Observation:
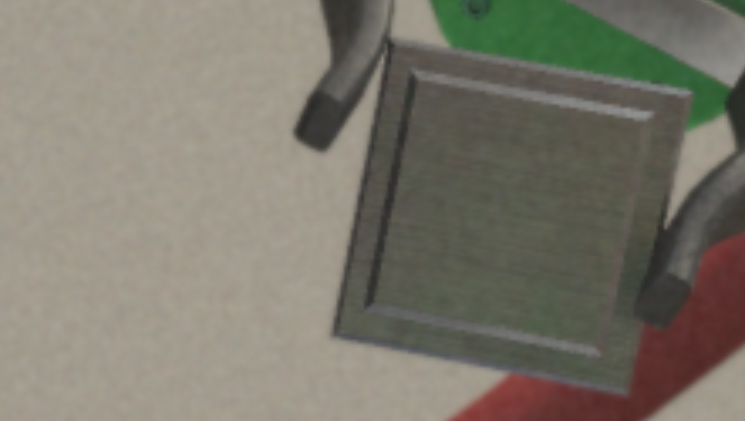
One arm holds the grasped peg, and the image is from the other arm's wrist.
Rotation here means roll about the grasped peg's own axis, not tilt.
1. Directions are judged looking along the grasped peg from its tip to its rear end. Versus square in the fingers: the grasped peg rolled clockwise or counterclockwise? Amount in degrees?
Counterclockwise, 17°

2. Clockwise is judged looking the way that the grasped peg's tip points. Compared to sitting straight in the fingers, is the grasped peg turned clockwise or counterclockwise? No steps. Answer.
Clockwise
